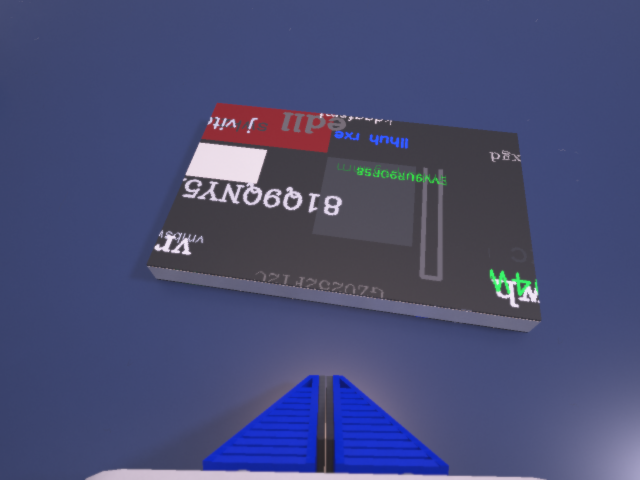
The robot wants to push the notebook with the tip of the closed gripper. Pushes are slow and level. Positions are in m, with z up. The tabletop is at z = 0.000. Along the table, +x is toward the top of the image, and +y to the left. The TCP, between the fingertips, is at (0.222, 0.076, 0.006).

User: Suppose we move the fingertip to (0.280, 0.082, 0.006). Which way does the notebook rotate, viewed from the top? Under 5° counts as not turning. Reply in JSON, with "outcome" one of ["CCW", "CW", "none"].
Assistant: {"outcome": "CW"}
